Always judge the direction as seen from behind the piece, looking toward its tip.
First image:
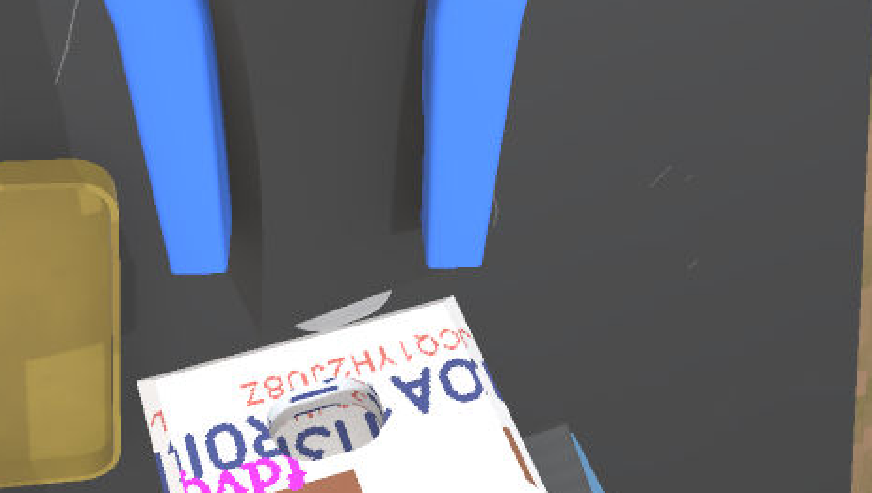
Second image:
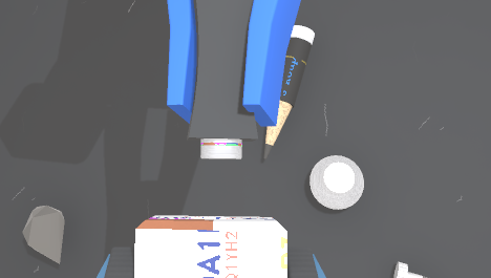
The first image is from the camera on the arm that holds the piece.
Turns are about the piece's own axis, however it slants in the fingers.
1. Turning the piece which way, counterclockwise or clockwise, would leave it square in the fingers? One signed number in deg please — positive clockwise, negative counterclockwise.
22.8
